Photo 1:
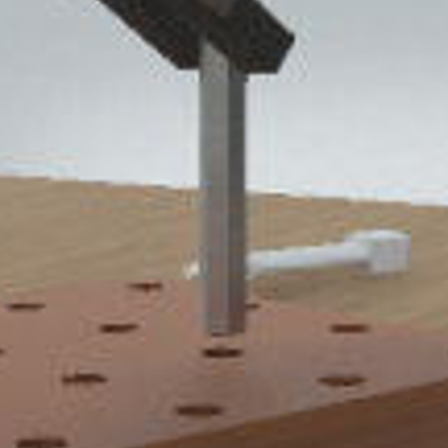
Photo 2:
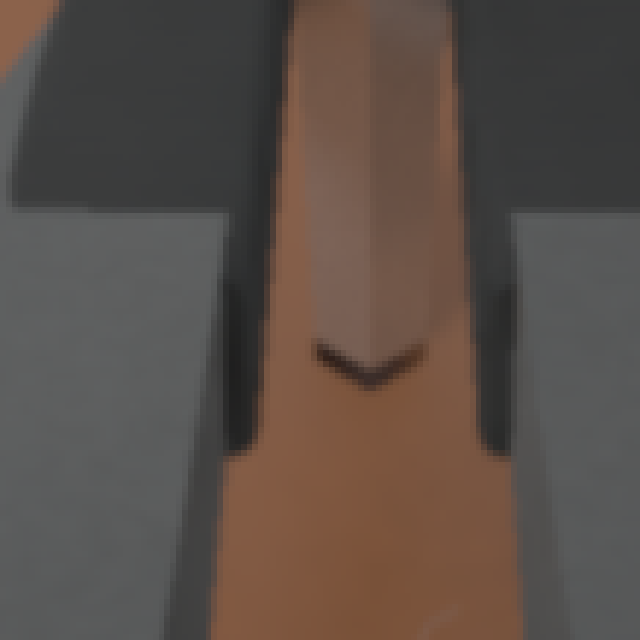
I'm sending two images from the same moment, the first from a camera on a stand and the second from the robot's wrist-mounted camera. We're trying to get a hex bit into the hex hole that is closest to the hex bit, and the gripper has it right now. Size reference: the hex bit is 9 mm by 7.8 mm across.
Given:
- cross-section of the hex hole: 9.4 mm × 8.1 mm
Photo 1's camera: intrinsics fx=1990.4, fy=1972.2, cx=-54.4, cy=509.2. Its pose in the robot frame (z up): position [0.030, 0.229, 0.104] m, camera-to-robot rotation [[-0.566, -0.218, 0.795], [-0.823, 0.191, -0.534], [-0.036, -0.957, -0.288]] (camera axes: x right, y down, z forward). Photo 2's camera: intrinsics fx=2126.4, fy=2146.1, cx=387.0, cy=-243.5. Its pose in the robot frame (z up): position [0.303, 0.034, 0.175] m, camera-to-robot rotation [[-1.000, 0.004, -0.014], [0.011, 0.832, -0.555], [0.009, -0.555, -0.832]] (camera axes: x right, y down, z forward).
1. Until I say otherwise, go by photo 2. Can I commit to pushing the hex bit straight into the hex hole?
Yes. It's lined up and straight, so slide it straight in.
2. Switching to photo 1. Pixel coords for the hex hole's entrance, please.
(222, 352)
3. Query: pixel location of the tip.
(223, 332)
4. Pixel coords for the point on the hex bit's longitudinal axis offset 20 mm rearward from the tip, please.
(223, 226)
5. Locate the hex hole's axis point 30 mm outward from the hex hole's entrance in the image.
(223, 192)
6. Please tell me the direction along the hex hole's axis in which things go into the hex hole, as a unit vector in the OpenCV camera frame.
[0.04, 0.96, 0.29]
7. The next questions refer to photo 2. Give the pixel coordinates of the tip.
(370, 309)
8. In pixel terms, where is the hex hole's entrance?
(370, 328)
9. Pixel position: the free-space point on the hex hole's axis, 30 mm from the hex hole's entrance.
(371, 161)
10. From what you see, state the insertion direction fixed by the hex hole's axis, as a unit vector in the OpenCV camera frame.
[-0.01, 0.55, 0.83]
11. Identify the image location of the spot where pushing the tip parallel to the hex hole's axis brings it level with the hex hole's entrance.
(370, 328)
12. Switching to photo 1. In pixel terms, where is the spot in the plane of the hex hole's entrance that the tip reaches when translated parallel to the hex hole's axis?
(222, 352)
